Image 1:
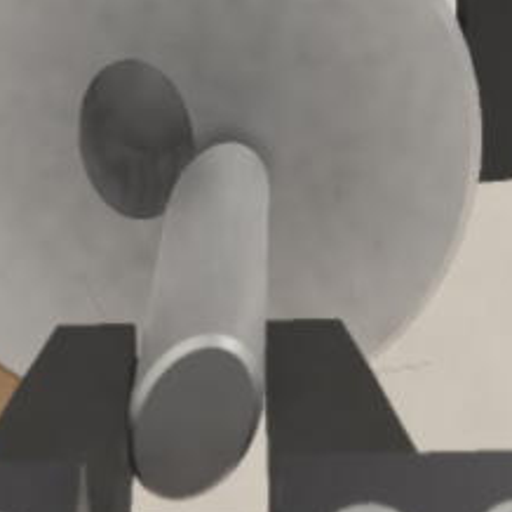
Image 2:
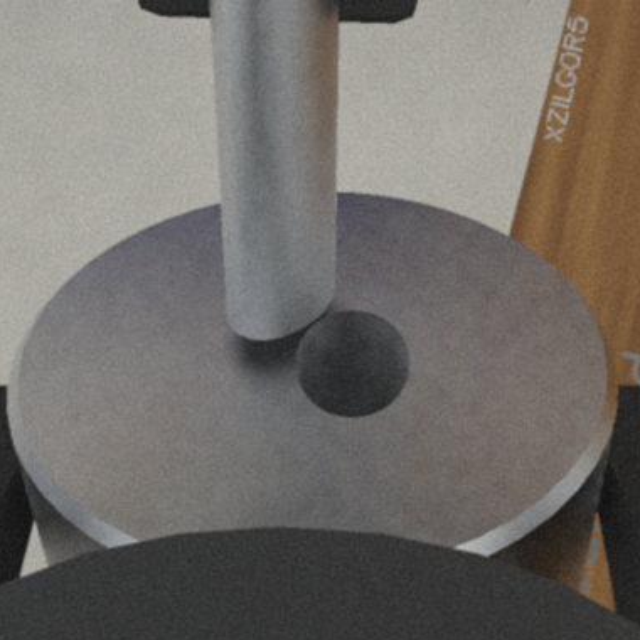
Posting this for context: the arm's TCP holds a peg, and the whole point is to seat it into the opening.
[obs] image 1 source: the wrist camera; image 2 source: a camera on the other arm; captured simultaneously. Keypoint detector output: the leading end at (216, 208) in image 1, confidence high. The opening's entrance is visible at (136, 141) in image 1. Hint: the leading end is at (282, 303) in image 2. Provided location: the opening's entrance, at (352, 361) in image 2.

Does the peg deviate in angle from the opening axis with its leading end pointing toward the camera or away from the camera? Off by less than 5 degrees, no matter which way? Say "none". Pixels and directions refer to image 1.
none
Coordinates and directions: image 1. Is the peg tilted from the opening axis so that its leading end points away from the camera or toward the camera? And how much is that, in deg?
toward, 2.0 degrees
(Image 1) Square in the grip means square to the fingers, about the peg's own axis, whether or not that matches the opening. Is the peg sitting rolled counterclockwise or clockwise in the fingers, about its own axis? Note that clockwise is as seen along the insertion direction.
clockwise
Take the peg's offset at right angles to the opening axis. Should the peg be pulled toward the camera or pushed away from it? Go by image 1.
pulled
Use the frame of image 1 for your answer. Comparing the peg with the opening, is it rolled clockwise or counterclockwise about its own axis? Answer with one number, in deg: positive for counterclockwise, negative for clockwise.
-26.8
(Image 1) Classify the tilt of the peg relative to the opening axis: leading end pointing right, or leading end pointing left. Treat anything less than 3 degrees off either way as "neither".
neither
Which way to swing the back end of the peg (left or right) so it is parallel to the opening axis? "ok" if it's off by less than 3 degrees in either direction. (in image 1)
ok
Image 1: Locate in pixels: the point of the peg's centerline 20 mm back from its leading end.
(207, 293)
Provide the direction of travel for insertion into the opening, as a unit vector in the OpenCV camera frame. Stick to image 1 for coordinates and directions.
[-0.01, -0.39, 0.92]
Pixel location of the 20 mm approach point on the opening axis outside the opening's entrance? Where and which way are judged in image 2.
(351, 174)
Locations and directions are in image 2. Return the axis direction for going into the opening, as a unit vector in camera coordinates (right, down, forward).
[0.00, 0.74, 0.67]
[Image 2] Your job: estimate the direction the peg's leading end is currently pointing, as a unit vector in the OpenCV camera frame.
[-0.03, 0.76, 0.65]
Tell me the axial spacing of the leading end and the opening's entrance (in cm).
0.16 cm
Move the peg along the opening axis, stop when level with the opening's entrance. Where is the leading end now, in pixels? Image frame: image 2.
(282, 316)
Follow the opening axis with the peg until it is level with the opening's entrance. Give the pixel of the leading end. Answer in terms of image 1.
(216, 203)
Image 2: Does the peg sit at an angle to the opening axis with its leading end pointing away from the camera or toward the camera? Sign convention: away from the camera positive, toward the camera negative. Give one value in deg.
-1.7
